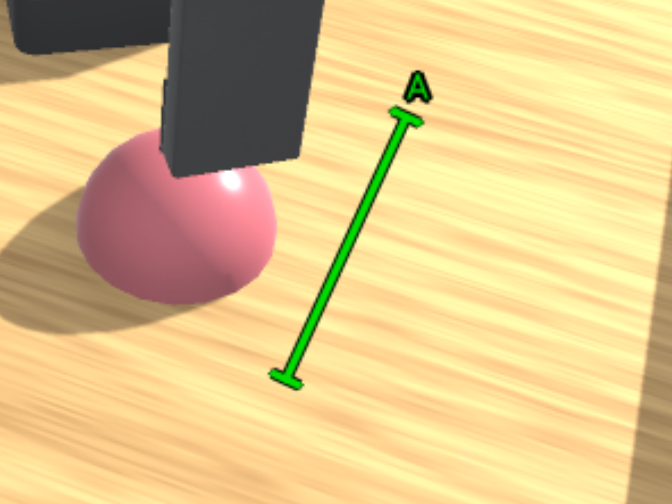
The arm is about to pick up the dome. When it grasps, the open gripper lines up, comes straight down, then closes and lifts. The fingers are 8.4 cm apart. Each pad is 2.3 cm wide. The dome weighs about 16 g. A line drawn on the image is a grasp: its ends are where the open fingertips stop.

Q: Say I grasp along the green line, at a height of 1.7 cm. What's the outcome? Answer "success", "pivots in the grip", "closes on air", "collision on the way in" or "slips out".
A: closes on air
